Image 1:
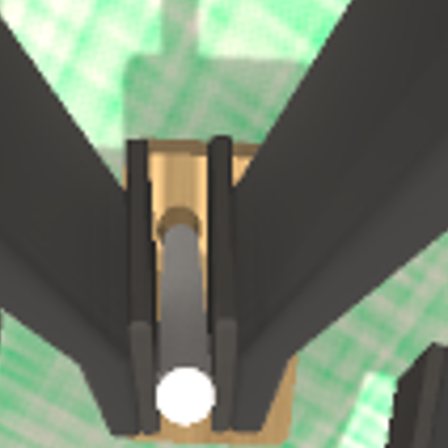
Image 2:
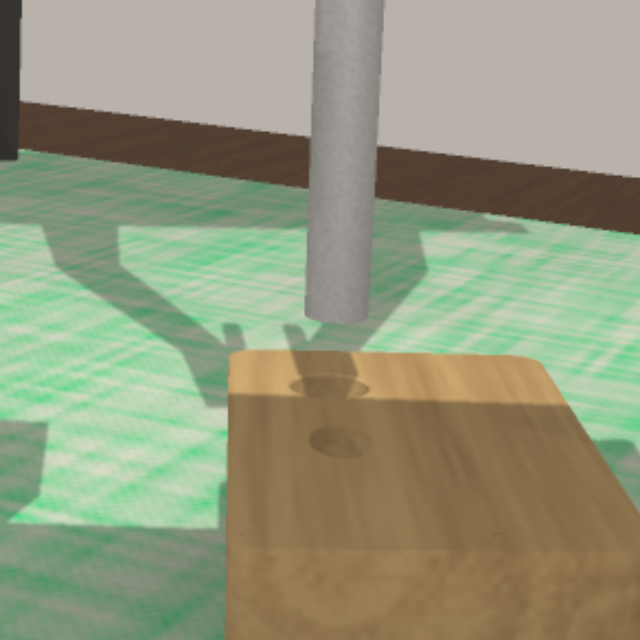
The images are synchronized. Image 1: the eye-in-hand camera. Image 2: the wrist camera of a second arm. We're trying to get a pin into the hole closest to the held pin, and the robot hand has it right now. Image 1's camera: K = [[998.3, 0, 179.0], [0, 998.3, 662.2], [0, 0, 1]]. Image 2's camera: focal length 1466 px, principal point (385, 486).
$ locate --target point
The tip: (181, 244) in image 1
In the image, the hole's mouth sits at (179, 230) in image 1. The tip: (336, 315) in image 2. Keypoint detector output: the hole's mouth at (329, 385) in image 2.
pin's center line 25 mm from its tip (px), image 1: (182, 281)
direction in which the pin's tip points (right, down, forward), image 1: [0.00, -0.56, 0.83]
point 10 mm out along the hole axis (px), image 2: (334, 283)
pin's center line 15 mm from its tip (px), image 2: (343, 153)
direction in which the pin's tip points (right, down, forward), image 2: [-0.05, 0.93, 0.37]
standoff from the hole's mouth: 7.2 mm
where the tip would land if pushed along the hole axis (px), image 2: (333, 388)
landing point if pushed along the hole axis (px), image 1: (180, 235)
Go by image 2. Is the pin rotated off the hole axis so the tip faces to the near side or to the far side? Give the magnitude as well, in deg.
0 deg
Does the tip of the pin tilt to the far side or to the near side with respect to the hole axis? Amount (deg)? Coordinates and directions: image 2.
0 deg
